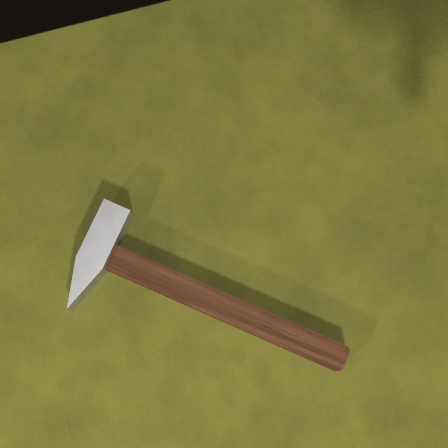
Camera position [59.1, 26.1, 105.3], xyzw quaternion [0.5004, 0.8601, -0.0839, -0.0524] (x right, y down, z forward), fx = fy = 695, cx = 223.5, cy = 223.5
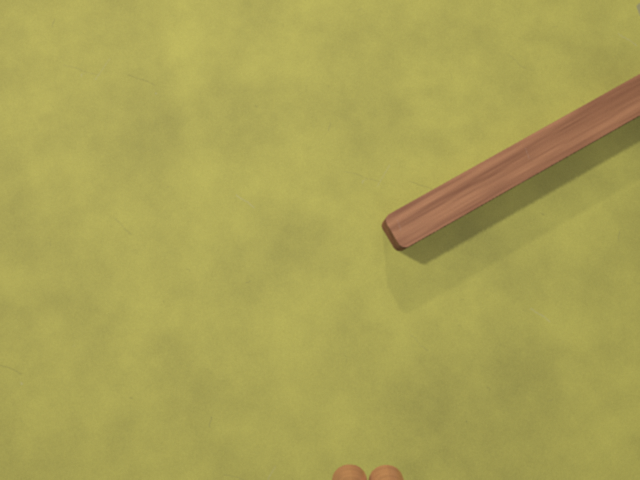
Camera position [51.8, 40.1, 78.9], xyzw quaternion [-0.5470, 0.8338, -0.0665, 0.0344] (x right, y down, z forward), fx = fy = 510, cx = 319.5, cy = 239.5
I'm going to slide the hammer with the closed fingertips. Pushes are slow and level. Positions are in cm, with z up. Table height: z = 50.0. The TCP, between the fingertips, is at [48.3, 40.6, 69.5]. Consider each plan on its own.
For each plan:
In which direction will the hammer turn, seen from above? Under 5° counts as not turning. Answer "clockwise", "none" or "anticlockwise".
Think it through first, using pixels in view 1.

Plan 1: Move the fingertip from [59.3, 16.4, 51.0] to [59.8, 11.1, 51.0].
Center of mass: [115, 255]
Path: [109, 302] to [48, 275]
Looking along the push, its line passes 3.5 cm left of the center of mass.
Pushing on the left turns it clockwise.
Answer: clockwise

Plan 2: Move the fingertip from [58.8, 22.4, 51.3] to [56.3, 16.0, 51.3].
Center of mass: [115, 255]
Path: [179, 335] to [124, 266]
The line of the push goes through the center of mass.
The fingertip meets that side 63° from head-on, so it slides along it, and the force ends up right of the center of mass.
That turns it counterclockwise.
Answer: anticlockwise

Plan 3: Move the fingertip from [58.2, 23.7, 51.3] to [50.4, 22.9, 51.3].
Center of mass: [115, 255]
Path: [197, 336] to [238, 245]
Looking along the push, its line passes 8.5 cm right of the center of mass.
Pushing on the right turns it counterclockwise.
Answer: anticlockwise

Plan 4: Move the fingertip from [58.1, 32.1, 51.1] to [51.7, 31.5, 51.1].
Center of mass: [115, 255]
Path: [294, 392] to [326, 314]
Looking along the push, its line passes 16.9 cm right of the center of mass.
Pushing on the right turns it counterclockwise.
Answer: anticlockwise

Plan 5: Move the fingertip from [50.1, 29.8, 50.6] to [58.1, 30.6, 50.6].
Center of mass: [115, 255]
Path: [315, 286] to [276, 381]
Looking along the push, its line passes 15.4 cm left of the center of mass.
Pushing on the left turns it clockwise.
Answer: clockwise
